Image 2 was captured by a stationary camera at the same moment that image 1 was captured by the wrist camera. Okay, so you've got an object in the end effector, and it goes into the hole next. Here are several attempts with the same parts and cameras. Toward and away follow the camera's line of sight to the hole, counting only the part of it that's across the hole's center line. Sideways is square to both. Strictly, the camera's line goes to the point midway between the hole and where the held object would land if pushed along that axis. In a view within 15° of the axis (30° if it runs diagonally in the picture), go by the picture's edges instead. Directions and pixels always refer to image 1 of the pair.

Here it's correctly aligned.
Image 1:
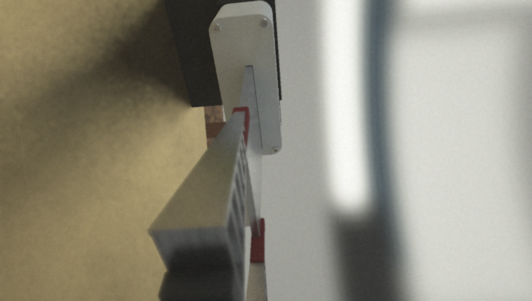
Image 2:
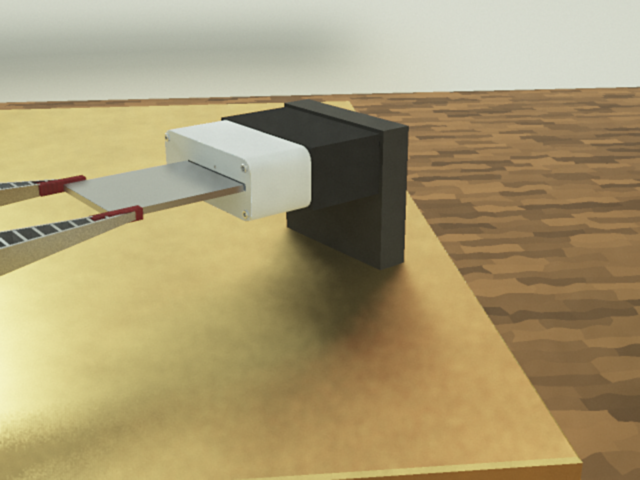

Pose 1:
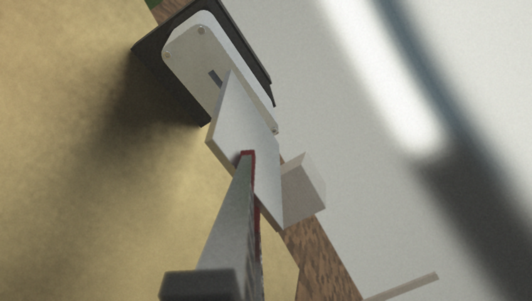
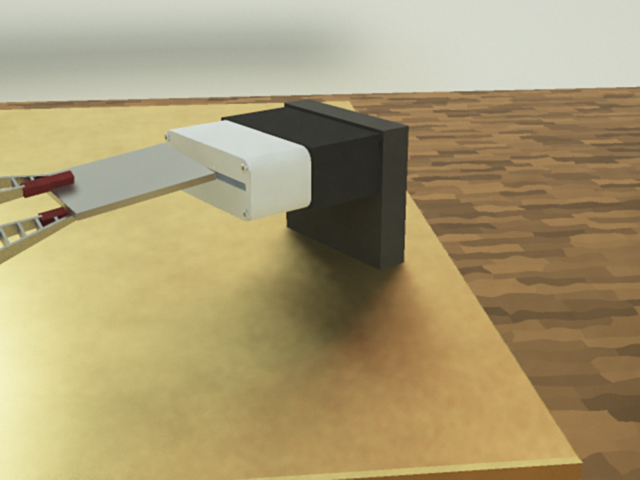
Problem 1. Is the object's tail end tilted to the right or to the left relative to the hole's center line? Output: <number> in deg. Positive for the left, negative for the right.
+6
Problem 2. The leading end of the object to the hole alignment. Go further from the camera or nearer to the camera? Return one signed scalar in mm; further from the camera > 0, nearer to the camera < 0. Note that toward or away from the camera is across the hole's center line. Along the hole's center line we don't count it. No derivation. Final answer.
+5
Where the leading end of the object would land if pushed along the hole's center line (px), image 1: (252, 99)

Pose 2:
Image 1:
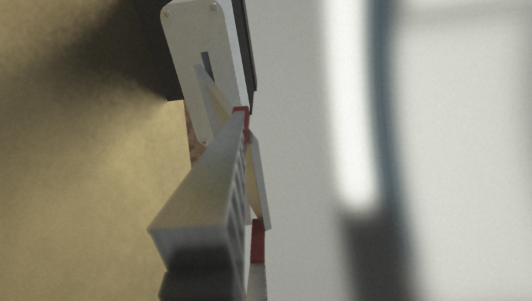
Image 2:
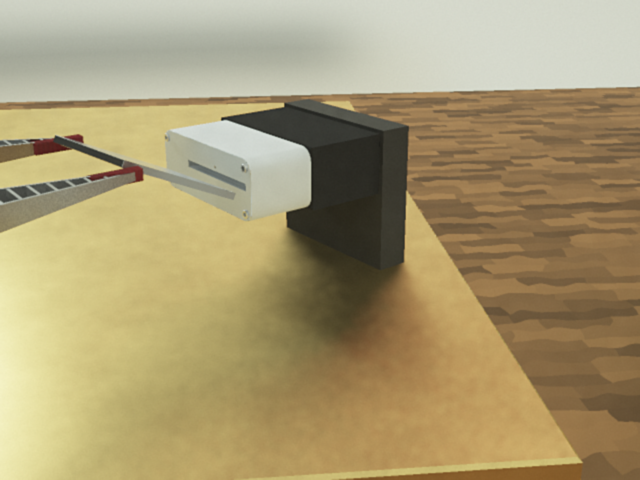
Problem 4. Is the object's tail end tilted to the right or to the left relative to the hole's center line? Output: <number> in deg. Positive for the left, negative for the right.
-27
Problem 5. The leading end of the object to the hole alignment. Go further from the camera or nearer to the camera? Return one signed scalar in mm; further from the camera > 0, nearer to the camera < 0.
-2
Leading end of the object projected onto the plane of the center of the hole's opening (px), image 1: (211, 100)

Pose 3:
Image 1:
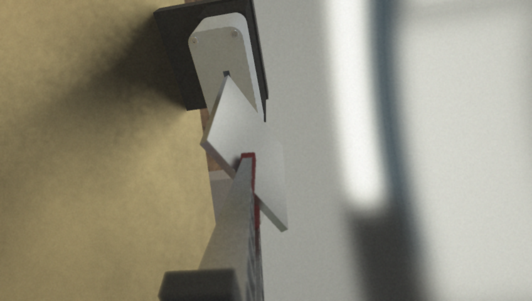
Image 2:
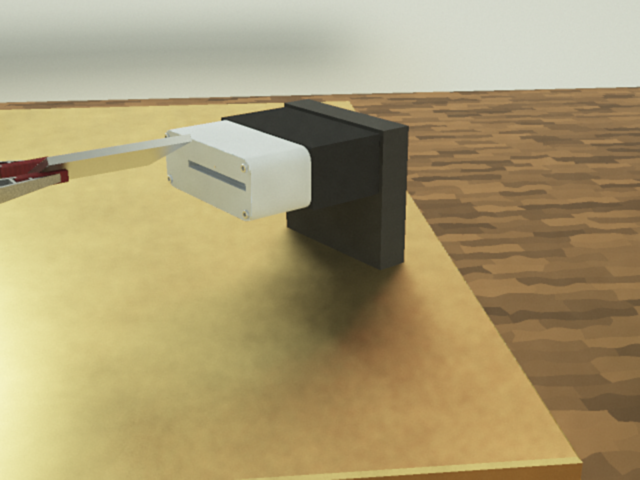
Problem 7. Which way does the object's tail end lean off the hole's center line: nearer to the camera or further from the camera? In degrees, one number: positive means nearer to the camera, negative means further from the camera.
+2
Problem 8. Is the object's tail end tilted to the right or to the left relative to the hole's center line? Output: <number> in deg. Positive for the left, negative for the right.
+1
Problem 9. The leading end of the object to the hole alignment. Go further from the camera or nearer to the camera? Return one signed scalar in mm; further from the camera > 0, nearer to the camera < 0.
+14
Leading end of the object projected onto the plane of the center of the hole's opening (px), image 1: (256, 97)

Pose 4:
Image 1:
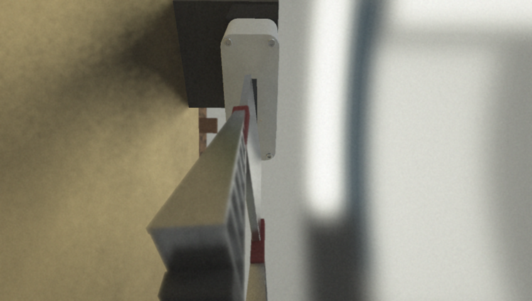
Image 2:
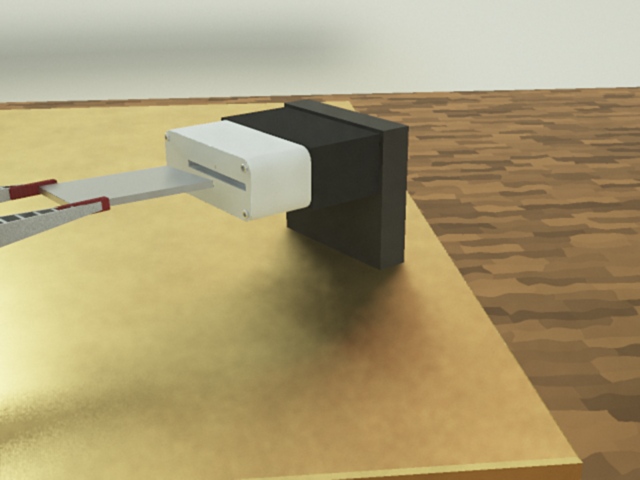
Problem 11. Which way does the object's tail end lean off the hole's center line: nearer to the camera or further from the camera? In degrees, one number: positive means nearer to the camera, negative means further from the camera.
+5
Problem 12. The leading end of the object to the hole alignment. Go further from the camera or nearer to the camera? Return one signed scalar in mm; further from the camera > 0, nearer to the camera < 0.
+8
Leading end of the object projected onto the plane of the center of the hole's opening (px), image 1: (254, 110)

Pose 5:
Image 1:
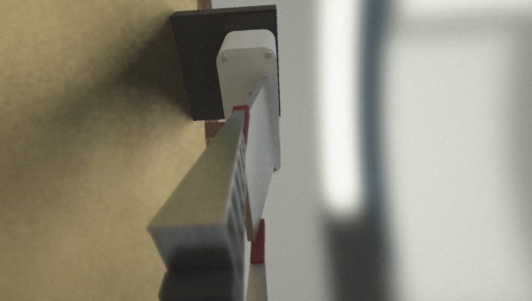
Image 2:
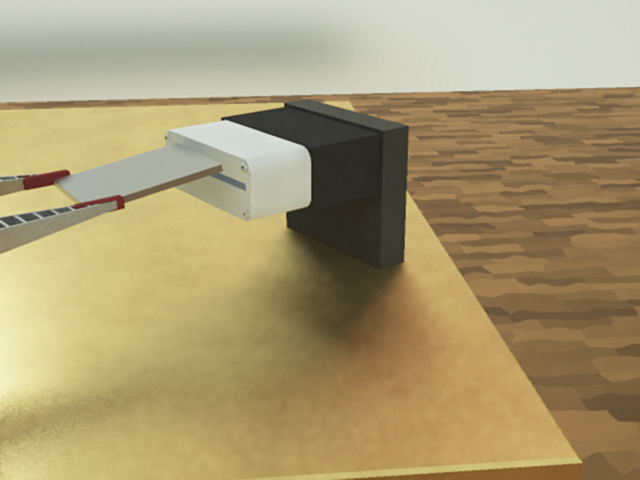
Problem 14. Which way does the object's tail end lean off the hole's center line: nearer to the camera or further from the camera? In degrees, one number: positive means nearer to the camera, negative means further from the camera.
+5
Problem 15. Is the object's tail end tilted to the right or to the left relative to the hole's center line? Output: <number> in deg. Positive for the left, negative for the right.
+9
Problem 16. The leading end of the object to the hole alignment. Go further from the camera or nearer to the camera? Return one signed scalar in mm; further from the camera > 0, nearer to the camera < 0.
+13
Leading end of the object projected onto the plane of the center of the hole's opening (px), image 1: (268, 119)
